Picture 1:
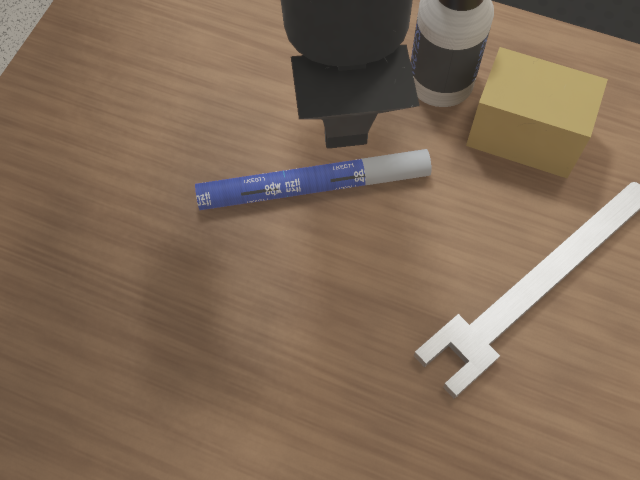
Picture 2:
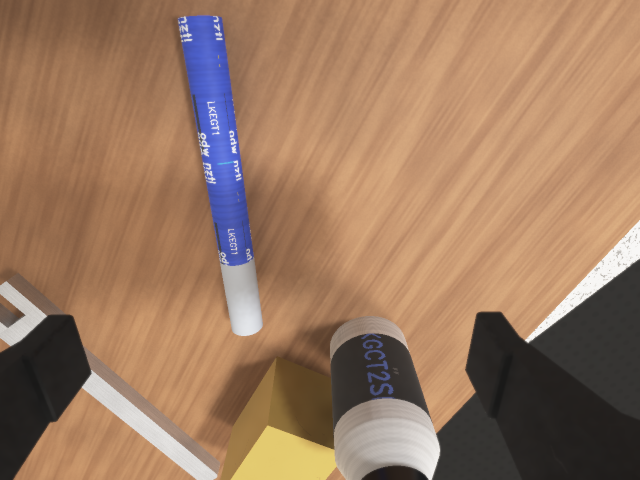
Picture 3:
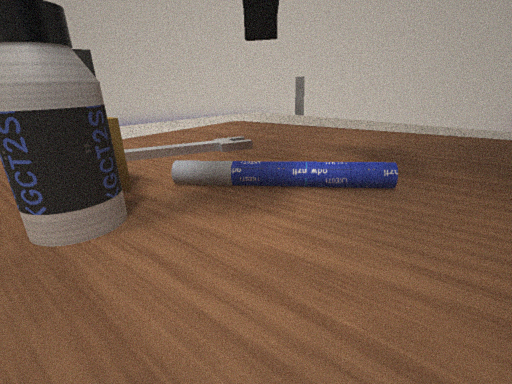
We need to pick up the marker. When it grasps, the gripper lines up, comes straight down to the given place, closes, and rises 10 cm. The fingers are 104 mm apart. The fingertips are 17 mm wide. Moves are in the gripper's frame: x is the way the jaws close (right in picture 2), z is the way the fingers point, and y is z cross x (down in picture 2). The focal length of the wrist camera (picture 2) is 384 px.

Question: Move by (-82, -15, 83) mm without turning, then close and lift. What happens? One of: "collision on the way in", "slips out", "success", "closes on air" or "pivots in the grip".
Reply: collision on the way in
